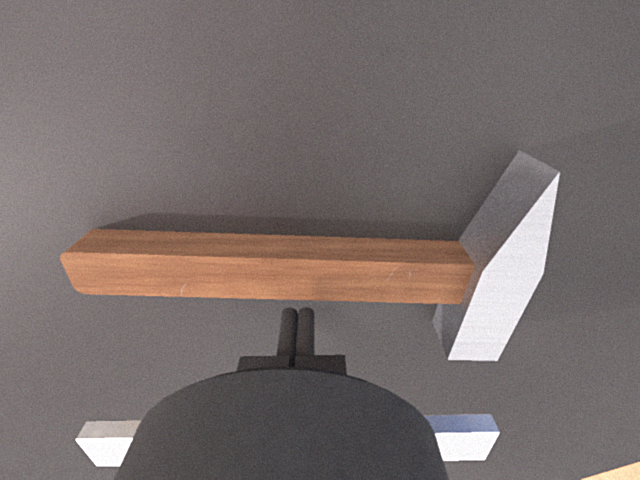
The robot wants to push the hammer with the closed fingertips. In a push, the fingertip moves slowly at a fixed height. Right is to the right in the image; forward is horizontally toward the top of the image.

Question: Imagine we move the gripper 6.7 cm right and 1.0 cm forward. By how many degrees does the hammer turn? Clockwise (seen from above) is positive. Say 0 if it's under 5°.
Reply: 0

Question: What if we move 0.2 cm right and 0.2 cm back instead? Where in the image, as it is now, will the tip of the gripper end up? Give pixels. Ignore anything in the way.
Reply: [303, 320]
